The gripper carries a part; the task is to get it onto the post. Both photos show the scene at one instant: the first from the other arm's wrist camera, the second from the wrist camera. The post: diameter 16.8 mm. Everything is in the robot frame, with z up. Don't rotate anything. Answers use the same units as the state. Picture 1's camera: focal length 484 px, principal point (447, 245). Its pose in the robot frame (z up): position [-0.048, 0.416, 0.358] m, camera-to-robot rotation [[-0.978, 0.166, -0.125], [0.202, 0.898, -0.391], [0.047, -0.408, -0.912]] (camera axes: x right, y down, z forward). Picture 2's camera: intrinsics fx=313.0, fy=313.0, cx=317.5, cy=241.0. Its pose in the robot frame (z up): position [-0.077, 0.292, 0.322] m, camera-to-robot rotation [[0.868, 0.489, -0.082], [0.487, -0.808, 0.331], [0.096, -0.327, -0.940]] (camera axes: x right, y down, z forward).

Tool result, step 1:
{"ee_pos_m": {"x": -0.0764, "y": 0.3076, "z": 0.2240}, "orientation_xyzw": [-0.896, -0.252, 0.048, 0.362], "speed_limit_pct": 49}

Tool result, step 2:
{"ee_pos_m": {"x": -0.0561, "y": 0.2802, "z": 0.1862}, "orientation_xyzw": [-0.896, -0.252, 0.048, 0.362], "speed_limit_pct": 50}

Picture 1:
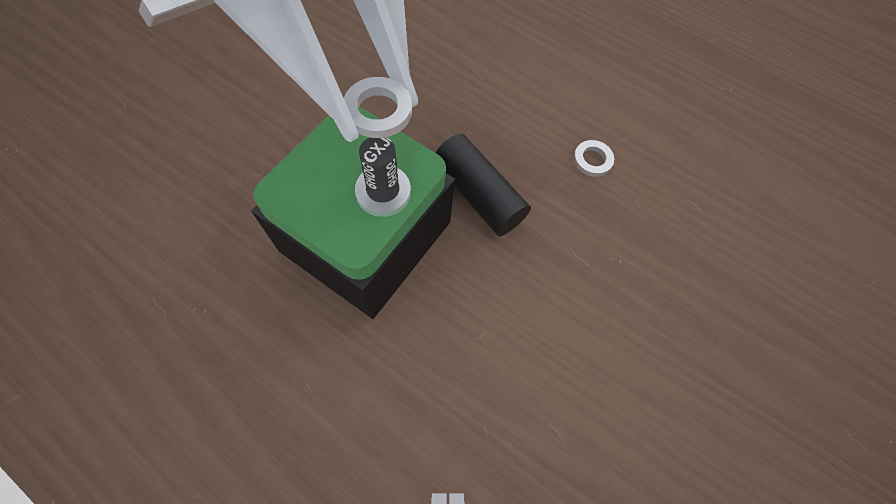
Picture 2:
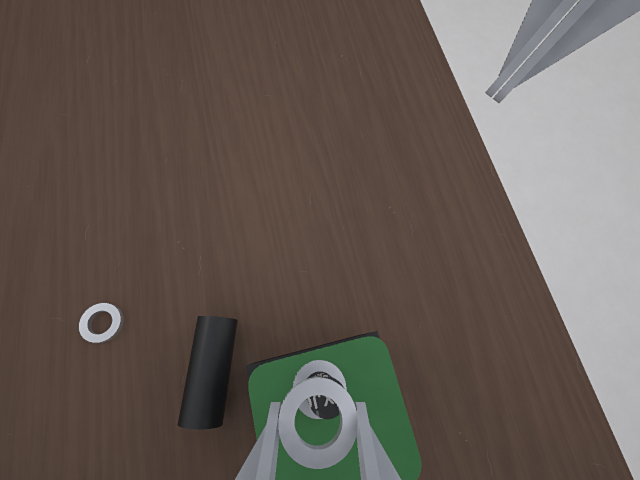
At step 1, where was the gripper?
{"x": -0.0764, "y": 0.3076, "z": 0.2240}
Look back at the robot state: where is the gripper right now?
{"x": -0.0561, "y": 0.2802, "z": 0.1862}
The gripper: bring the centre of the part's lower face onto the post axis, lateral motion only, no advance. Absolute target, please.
{"x": -0.0530, "y": 0.2873, "z": 0.1862}
